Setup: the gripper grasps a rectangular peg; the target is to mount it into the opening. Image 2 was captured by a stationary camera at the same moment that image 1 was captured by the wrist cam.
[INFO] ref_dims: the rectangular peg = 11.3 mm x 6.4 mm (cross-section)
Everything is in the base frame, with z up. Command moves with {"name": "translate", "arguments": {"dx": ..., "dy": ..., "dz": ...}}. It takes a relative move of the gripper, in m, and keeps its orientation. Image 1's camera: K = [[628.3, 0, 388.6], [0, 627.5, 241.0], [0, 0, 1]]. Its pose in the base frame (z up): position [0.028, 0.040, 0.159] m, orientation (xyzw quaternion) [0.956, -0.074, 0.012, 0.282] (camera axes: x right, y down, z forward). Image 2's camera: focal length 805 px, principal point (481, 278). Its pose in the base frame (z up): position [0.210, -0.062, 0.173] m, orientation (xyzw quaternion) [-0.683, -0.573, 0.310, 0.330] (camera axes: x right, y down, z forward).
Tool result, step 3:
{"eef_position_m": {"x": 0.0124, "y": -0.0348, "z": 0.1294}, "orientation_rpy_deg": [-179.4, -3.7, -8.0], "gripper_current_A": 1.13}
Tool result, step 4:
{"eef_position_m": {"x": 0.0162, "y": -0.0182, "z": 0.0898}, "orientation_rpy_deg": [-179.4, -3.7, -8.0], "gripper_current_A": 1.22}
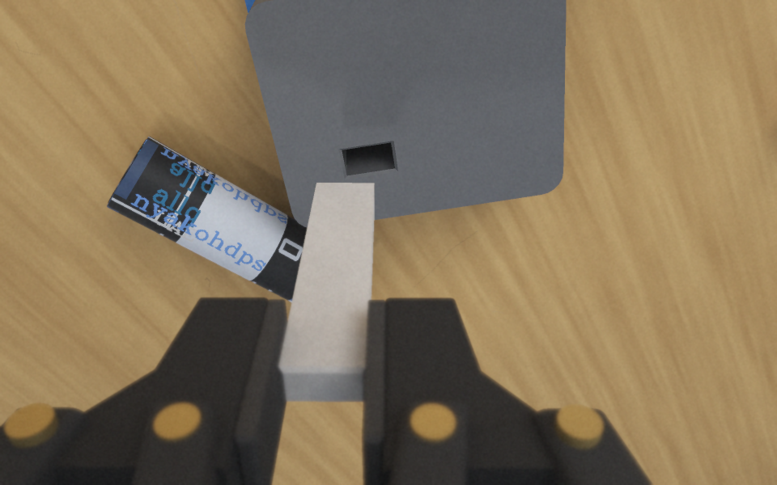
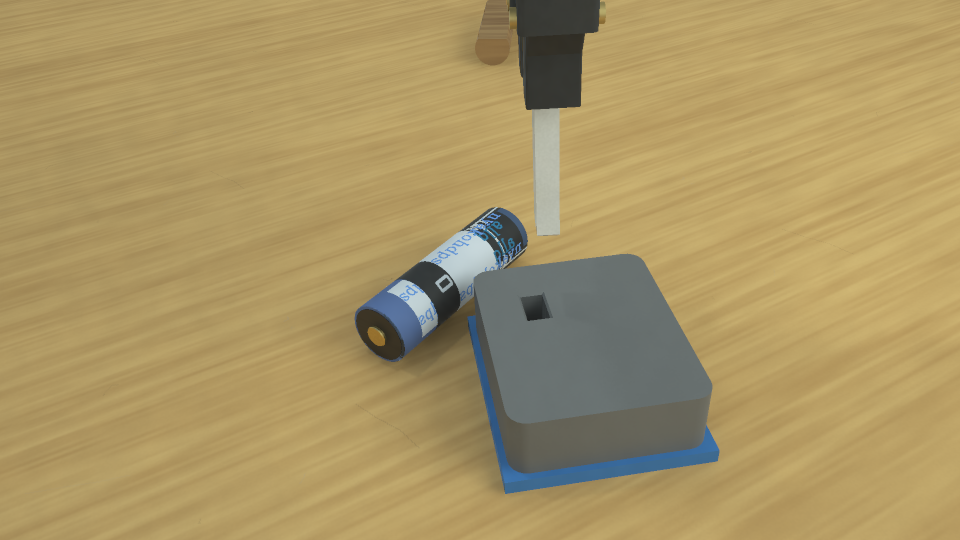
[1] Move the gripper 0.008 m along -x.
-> {"name": "translate", "arguments": {"dx": -0.0080, "dy": 0.0000, "dz": 0.0000}}

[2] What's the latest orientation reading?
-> [-179.4, -3.7, -8.0]

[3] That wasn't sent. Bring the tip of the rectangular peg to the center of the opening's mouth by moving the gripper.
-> {"name": "translate", "arguments": {"dx": 0.0048, "dy": -0.0046, "dz": -0.0244}}
